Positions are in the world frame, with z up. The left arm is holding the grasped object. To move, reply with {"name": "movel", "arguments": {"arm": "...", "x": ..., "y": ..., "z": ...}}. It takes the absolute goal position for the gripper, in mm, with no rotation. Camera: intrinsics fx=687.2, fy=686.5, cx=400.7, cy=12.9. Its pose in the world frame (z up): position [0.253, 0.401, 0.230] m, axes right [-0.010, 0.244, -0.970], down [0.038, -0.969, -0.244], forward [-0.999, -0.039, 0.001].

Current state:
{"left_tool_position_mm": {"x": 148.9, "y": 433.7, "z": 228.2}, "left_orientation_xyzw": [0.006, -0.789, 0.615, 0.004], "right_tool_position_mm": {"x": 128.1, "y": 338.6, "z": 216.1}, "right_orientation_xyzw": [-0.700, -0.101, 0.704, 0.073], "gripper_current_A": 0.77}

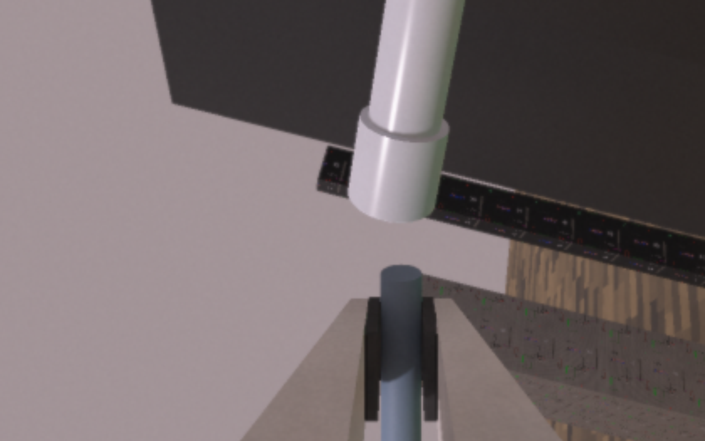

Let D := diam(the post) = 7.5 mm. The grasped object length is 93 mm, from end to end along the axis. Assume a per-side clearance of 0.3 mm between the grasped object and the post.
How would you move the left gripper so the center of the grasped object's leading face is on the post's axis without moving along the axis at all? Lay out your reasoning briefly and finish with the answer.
Now at {"x": 148.9, "y": 433.7, "z": 228.2}
Move by {"x": -0.5, "y": 0.4, "z": -1.7}
x: 148.9 - 0.5 = 148.4
y: 433.7 + 0.4 = 434.1
z: 228.2 - 1.7 = 226.5
So: {"name": "movel", "arguments": {"arm": "left", "x": 148.4, "y": 434.1, "z": 226.5}}
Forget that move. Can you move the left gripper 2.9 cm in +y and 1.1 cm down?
{"name": "movel", "arguments": {"arm": "left", "x": 148.9, "y": 462.7, "z": 217.2}}
